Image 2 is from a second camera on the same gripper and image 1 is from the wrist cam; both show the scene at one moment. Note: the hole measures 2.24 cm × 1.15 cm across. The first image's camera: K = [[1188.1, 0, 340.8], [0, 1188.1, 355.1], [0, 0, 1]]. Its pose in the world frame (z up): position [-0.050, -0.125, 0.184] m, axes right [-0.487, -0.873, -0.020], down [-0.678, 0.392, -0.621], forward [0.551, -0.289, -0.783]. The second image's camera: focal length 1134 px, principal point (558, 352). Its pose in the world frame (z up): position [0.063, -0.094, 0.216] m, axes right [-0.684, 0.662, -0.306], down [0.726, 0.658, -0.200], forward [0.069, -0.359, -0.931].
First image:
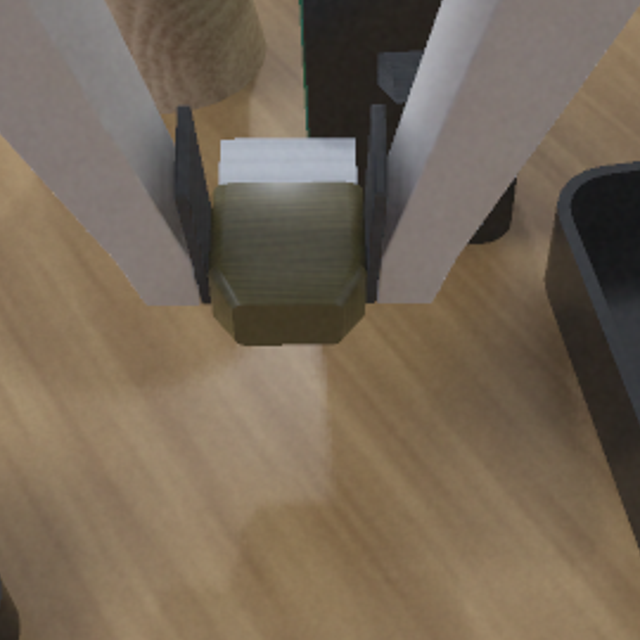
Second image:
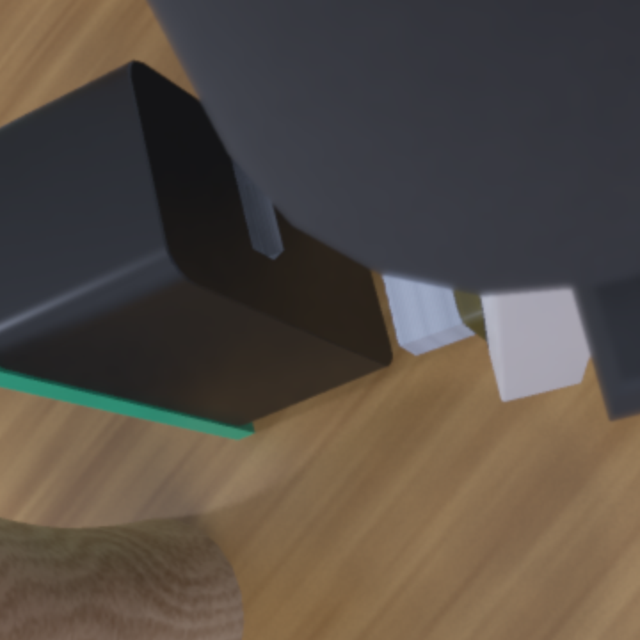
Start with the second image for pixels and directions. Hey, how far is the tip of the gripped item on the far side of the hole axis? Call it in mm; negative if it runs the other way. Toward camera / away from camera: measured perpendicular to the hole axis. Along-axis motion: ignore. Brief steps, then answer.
The second image: leading end at (398, 294), hole at (257, 203)
The first image: leading end at (289, 161), hole at (439, 75)
Let g be the gap along the axis, d the offset away from the second image's camera, and s the offset downward in the second image
s ≈ 24.4 mm
In the second image it looks 14.1 mm out along the axis: 0.92 g + 0.4 d - 0.02 s = 14.1
In the first image it looks 9.5 mm out along the axis: 0.63 g + 0.74 d + 0.23 s = 9.5
Solving: g = 21.5 mm, d = -13.1 mm
Answer: -13.1
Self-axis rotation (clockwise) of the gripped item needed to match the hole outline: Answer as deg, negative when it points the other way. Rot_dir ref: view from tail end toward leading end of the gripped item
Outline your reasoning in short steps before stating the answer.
Across its leading end, its midline runs from (384, 237) to (412, 354)
Matched to the hole, that would run from (383, 236) to (412, 354)
So it's rolled about 2° clockwise
Answer: -2
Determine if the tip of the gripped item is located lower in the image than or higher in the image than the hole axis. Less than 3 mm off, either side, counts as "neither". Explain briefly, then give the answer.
Leading end at (398, 294), hole at (257, 203)
Gap along the axis ≈ 21.7 mm
Pushed straight in, it lands at (289, 341)
Its miss has a component of 138.8 px toward the bottom of the picture
Scale that way ≈ 5.68 px/mm
Offset = 138.8 / 5.68 = 24.4 mm
Answer: Lower
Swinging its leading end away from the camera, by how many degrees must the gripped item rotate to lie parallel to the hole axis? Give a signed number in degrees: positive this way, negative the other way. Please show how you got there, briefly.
Leading end at (398, 294)
10 mm back along its center line: (451, 275)
If it were straight, that would be at (450, 272)
The difference has a component of 0.5 px further from the camera
At about 1.7 px/mm, that's 0.5 / 1.7 = 0.3 mm
Its tail end leans asin(0.3 / 10) = 2° that way, so its leading end points nearer to the camera
Answer: 2
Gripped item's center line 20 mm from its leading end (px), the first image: (288, 251)
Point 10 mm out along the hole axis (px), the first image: (445, 111)
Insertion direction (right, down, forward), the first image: [-0.05, -0.78, 0.62]
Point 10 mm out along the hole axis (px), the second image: (304, 181)
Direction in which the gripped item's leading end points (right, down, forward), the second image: [-0.93, 0.32, 0.19]
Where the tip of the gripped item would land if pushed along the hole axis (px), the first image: (286, 80)
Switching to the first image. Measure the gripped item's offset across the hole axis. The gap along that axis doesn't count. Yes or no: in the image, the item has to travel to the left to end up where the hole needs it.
No
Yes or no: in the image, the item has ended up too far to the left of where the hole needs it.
Yes
